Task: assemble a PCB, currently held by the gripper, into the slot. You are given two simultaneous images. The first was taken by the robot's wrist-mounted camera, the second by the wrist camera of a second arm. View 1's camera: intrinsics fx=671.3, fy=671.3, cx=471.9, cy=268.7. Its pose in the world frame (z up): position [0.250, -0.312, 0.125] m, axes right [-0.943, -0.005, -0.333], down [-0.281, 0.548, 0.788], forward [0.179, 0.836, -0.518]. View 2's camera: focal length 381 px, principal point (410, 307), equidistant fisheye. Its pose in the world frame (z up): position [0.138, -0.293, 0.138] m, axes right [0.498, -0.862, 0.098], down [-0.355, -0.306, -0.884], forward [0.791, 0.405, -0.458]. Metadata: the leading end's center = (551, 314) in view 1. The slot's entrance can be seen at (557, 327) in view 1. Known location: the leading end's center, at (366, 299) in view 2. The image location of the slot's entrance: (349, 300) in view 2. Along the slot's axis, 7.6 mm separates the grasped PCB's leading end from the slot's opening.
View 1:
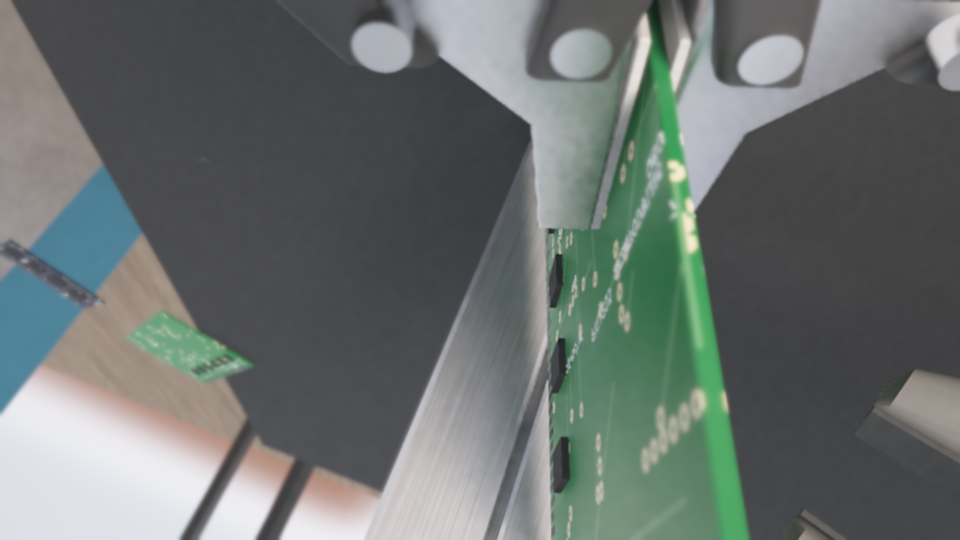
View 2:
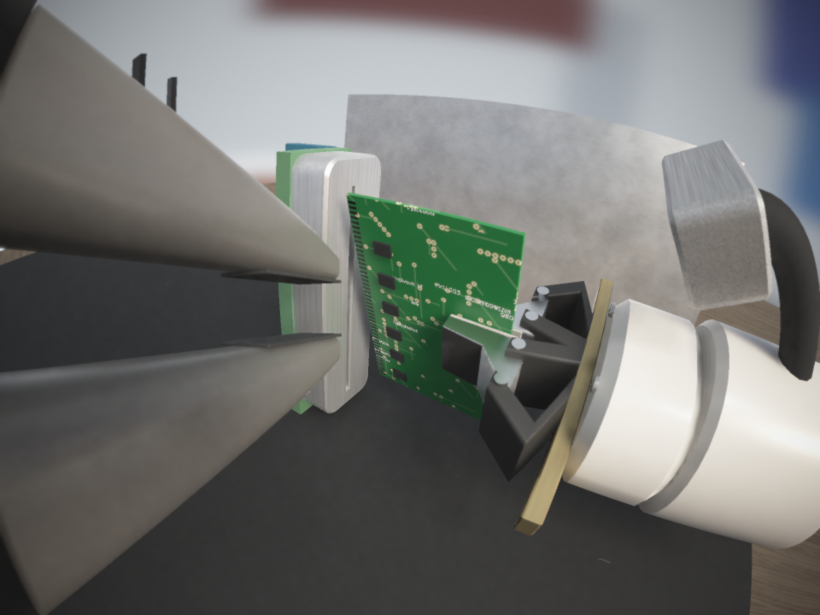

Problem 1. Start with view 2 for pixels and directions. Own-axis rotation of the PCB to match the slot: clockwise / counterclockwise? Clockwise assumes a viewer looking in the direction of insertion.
clockwise
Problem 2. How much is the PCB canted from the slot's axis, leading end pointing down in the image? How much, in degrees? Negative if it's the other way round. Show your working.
Leading end at (366, 299)
30 mm back along its center line: (428, 323)
If it were straight, that would be at (429, 322)
The difference has a component of 1.3 px down in the image
At about 2.61 px/mm, that's 1.3 / 2.61 = 0.5 mm
Its rear end leans asin(0.5 / 30) = 1° that way, so its leading end points up in the image
So: -1
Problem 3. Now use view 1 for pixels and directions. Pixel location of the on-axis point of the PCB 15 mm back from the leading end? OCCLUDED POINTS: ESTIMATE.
(565, 268)
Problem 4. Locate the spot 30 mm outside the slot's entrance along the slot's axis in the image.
(581, 228)
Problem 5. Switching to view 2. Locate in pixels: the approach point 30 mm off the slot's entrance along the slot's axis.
(410, 323)
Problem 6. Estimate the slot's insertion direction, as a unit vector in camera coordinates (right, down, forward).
[-0.86, -0.31, 0.41]
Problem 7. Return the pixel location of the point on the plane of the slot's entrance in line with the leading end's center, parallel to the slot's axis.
(351, 294)
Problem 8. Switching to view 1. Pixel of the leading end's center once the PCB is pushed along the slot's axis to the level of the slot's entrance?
(546, 335)
